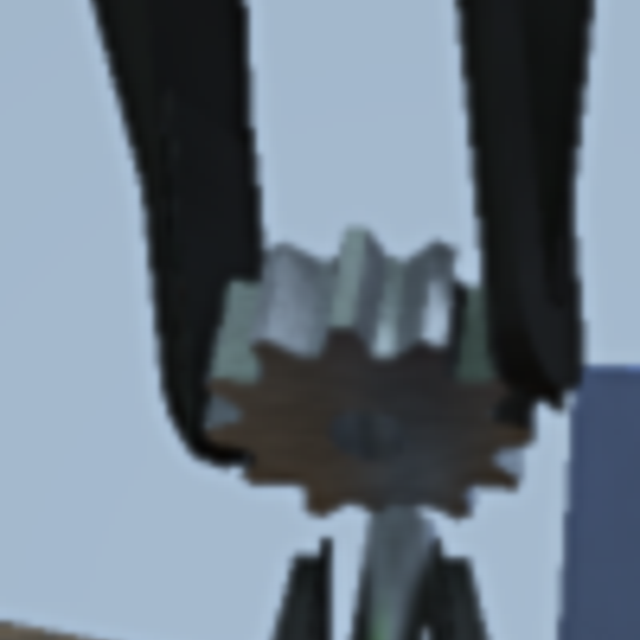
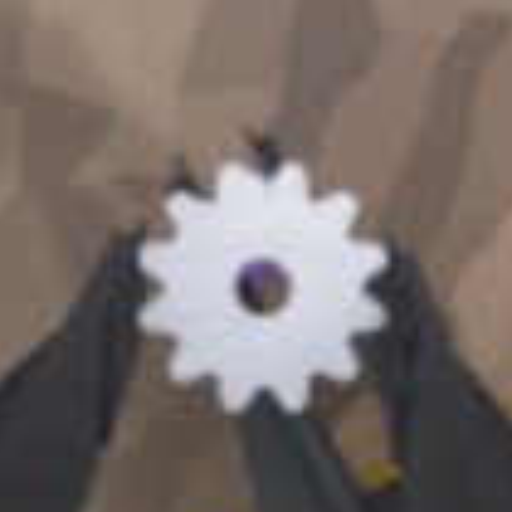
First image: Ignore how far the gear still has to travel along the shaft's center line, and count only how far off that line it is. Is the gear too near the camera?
Yes
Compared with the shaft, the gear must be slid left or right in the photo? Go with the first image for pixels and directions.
Right
